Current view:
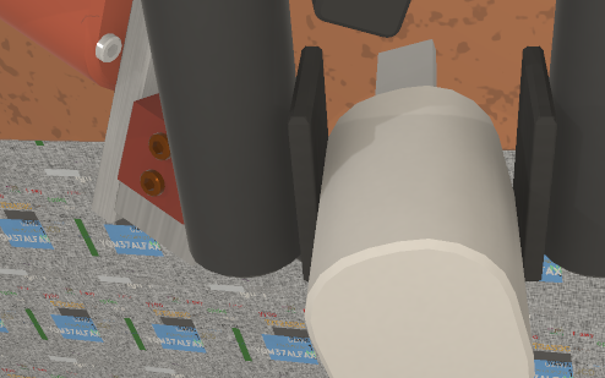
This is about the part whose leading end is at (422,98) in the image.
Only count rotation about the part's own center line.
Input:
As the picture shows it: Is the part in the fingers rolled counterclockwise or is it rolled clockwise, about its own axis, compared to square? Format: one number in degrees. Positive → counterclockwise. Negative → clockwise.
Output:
16
